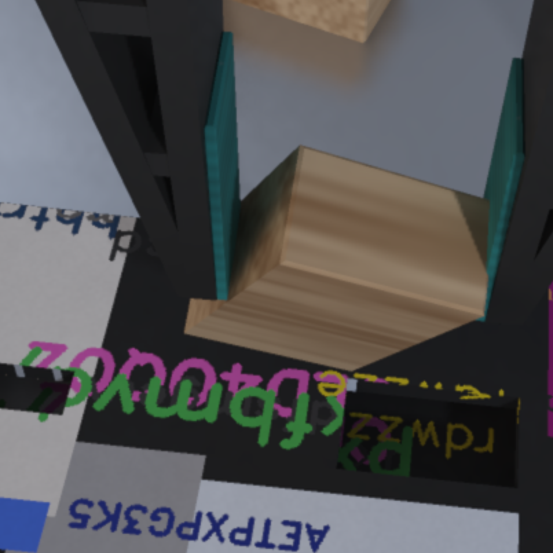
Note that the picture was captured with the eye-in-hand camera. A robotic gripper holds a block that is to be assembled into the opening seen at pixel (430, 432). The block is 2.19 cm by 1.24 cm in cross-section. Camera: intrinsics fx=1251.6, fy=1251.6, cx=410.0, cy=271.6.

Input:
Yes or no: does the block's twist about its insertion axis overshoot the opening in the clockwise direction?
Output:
No
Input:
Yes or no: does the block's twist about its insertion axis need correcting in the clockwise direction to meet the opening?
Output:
Yes
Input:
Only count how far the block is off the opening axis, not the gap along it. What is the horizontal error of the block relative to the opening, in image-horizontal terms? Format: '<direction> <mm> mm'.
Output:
left 21.0 mm
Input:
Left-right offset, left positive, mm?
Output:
21.0 mm
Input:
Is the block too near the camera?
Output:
No
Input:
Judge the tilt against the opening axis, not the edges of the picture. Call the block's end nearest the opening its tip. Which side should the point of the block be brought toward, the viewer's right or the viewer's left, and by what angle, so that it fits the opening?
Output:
The viewer's right, 21°
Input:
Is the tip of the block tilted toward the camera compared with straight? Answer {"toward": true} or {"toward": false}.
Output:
{"toward": false}
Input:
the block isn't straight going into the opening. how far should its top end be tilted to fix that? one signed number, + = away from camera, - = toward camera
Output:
+22°
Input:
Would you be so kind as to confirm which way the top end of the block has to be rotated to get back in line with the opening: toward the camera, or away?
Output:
Away
